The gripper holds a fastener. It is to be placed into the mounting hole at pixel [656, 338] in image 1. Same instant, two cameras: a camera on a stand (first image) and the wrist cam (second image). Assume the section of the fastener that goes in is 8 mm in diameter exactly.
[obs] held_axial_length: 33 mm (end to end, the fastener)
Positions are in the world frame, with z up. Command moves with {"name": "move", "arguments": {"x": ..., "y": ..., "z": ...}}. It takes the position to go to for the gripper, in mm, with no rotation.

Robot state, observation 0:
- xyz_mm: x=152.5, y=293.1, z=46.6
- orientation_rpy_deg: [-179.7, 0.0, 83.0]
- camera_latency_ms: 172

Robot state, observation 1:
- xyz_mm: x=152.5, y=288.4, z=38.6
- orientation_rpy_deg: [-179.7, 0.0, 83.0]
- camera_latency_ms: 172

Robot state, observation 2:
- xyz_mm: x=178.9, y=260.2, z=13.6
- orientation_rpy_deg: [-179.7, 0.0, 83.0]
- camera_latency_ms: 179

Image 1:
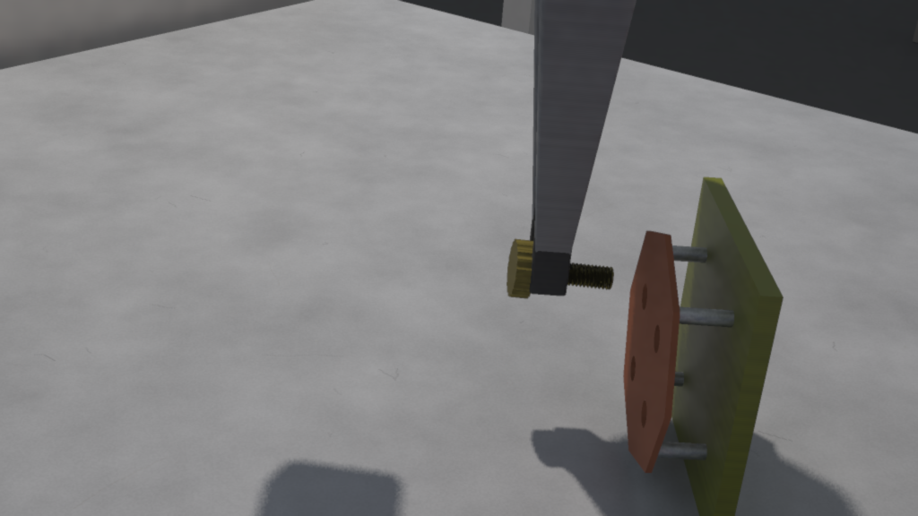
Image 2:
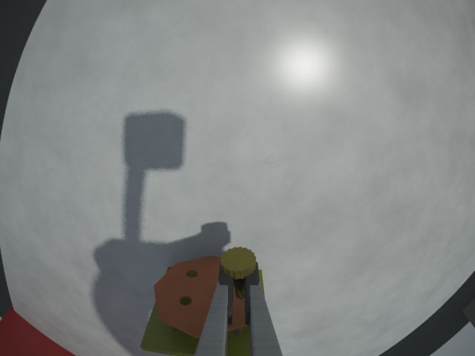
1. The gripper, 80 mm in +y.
{"name": "move", "arguments": {"x": 178.9, "y": 340.2, "z": 13.6}}

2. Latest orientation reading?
[-179.7, 0.0, 83.0]
